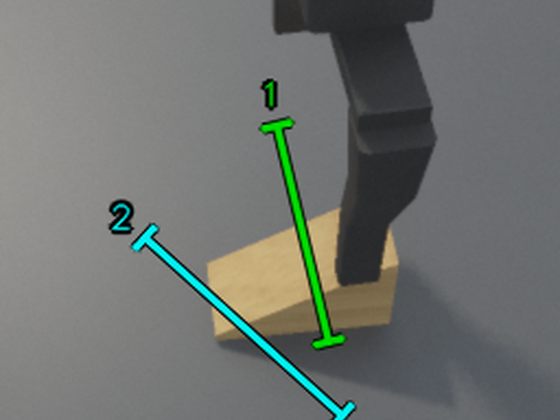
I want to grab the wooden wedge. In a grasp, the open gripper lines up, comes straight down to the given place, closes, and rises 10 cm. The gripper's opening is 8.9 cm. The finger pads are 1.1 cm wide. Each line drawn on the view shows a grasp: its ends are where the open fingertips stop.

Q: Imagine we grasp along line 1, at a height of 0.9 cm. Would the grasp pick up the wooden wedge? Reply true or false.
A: true
